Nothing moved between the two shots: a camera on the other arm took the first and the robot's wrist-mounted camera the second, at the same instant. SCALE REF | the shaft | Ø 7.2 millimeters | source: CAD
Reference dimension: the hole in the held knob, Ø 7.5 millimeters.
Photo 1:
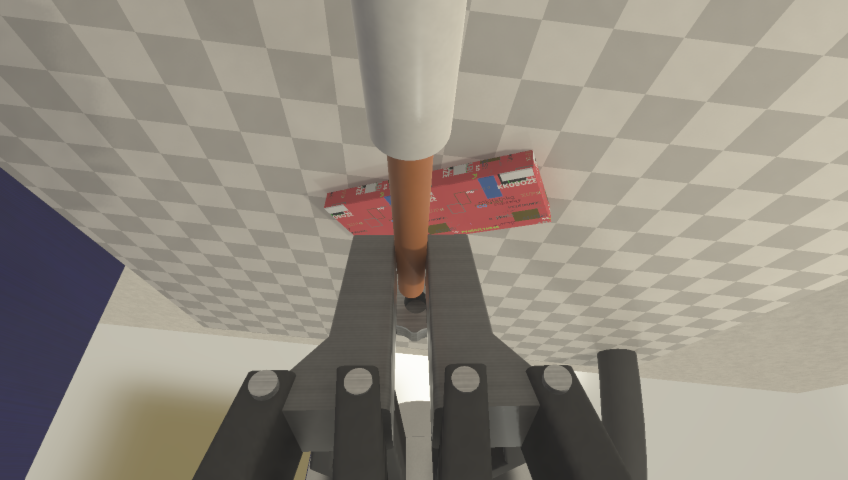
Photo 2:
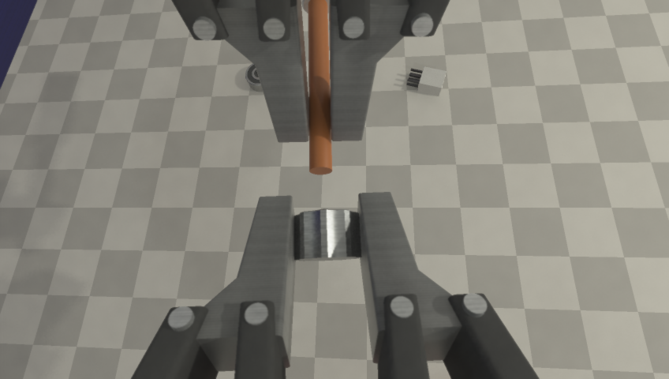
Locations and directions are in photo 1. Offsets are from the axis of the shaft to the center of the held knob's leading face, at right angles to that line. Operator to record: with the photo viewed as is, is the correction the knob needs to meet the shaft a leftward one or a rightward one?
Leftward
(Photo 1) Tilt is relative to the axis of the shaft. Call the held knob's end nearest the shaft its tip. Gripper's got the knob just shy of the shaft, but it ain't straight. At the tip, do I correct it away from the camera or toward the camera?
Away
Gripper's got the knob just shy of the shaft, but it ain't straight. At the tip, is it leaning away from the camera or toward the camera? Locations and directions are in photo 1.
Toward
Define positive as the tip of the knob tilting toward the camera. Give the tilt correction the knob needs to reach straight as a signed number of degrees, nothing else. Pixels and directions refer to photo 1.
-2
